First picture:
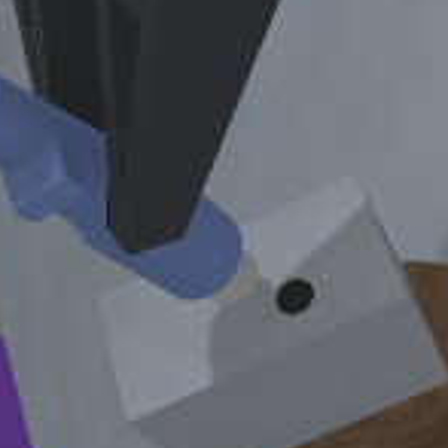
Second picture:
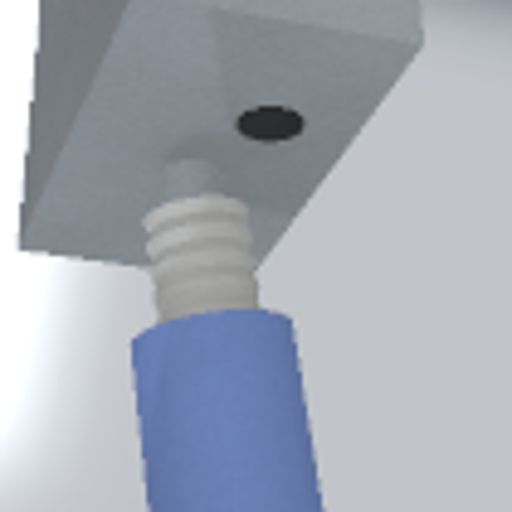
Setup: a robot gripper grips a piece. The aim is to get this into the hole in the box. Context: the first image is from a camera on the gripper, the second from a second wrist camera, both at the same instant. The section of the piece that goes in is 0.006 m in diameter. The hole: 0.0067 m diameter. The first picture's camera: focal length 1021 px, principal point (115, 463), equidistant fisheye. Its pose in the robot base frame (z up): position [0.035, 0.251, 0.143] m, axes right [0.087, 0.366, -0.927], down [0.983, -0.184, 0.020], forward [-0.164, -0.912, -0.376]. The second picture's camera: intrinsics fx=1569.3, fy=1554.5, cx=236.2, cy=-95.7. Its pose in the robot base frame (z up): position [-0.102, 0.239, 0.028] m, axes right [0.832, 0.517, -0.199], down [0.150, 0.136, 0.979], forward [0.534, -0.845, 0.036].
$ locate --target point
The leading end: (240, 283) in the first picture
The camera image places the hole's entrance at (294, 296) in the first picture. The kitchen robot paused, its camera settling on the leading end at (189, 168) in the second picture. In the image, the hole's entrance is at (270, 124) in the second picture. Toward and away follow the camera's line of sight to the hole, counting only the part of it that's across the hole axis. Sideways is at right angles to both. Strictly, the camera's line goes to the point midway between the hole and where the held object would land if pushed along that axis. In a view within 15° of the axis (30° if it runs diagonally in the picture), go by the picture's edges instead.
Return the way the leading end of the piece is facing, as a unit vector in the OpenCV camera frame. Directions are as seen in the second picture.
[-0.14, -0.85, 0.51]
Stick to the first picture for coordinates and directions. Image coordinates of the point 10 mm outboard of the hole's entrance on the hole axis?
(273, 268)
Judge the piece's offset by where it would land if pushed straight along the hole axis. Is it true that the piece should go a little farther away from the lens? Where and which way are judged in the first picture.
No
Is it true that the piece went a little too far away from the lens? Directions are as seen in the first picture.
Yes
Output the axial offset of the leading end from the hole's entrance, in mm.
1.7 mm
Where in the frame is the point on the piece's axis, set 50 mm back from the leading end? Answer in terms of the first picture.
(81, 174)
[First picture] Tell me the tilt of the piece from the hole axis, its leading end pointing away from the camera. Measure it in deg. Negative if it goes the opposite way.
8
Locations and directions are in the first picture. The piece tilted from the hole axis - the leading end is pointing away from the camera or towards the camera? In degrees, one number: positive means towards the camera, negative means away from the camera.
-8
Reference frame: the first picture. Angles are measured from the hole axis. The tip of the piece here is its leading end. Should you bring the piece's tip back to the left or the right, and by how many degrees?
The left, 7°
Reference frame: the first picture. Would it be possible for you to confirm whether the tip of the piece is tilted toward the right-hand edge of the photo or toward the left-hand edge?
It is tilted toward the right-hand edge.
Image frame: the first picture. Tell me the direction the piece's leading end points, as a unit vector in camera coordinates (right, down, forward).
[0.50, 0.13, 0.86]
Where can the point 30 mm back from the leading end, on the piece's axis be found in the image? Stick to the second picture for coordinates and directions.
(232, 484)
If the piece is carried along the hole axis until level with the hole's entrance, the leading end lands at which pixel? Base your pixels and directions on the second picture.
(189, 152)
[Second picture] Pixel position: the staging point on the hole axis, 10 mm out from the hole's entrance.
(271, 218)
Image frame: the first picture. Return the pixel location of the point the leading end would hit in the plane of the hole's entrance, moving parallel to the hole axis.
(244, 288)
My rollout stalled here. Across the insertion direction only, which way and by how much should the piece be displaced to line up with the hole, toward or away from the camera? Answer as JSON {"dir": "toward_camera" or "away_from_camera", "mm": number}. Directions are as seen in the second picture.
{"dir": "toward_camera", "mm": 5.5}
